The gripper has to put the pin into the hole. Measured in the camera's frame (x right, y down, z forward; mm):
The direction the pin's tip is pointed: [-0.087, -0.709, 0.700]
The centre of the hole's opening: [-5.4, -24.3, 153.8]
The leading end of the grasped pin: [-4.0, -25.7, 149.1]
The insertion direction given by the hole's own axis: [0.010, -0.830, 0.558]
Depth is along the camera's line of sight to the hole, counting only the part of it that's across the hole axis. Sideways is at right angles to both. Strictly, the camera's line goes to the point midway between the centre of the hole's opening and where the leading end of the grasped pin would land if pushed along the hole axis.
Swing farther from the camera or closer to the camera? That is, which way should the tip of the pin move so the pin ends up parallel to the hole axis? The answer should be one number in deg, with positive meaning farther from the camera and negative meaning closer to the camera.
-11
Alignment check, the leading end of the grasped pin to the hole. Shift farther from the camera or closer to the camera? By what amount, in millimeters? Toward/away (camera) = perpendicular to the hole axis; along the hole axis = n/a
farther, 4.8 mm
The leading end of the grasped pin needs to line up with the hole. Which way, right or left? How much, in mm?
left, 1.2 mm
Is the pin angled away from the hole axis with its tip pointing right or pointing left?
left
